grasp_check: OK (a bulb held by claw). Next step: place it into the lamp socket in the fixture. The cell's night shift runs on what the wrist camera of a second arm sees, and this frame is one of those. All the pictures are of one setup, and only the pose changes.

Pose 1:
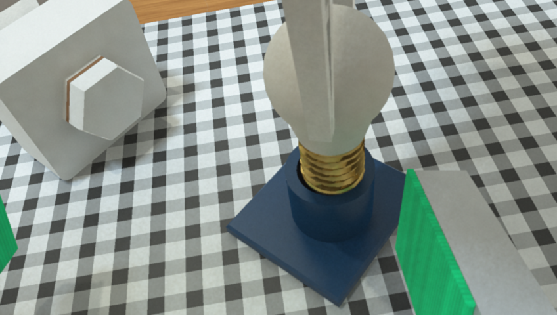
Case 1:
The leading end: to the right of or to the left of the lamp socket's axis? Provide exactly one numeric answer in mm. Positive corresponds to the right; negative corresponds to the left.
1

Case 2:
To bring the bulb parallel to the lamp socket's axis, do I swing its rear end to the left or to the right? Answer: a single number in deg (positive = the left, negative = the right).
0

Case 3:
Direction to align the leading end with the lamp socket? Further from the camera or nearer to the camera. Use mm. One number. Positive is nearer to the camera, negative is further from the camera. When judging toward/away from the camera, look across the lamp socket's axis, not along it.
-2

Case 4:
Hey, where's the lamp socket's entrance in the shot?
(329, 168)

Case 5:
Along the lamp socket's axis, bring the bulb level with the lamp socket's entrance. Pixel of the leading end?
(332, 173)

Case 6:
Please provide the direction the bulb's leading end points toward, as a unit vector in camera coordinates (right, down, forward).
[0.11, 0.63, 0.77]

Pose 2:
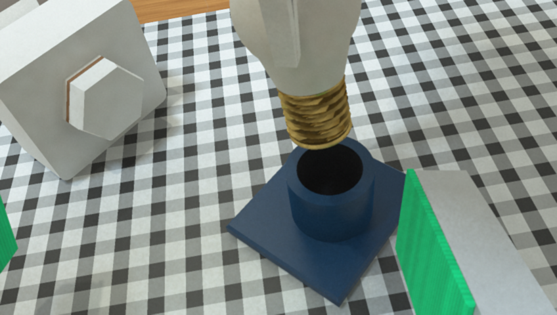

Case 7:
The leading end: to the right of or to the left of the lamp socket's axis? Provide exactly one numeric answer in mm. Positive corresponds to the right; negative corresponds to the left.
-2

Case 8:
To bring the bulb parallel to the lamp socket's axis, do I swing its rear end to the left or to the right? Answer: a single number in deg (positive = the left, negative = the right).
-6

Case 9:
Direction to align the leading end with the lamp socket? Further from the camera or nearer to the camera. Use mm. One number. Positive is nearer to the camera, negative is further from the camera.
3

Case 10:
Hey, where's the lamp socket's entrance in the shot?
(329, 168)

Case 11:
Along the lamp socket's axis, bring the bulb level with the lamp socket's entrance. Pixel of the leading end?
(322, 158)

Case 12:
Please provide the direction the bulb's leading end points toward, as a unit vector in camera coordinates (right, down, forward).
[0.21, 0.73, 0.65]

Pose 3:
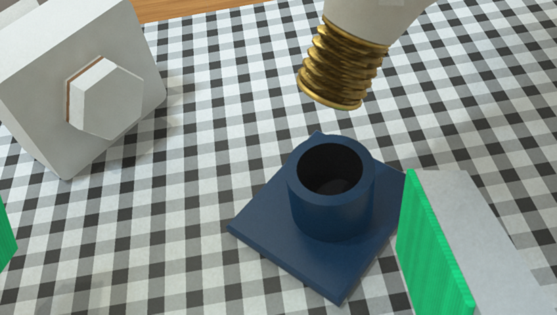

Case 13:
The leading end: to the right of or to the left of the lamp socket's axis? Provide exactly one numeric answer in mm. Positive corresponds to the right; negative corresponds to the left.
1

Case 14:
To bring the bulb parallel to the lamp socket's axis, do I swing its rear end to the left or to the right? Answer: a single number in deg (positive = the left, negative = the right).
26

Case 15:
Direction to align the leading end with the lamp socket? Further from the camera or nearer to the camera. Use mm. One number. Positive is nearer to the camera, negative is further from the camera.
2

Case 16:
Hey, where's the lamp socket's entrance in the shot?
(329, 168)

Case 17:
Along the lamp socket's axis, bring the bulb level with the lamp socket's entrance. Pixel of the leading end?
(331, 163)

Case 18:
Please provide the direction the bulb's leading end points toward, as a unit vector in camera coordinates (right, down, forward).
[-0.35, 0.79, 0.51]
